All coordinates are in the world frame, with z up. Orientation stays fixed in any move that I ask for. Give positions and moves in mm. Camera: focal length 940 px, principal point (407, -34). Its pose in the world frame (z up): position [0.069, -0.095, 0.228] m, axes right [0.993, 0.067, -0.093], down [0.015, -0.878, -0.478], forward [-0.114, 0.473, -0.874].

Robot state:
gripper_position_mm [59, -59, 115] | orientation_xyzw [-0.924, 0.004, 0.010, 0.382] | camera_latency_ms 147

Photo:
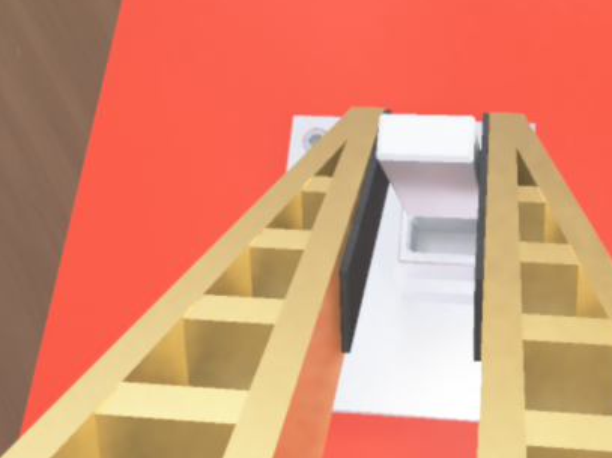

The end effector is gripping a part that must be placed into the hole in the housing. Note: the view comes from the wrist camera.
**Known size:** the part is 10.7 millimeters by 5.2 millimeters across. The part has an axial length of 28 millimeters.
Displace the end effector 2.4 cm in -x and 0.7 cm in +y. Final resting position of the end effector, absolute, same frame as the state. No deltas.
[35, -52, 115]
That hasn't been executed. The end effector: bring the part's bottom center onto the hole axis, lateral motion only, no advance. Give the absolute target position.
[58, -59, 115]
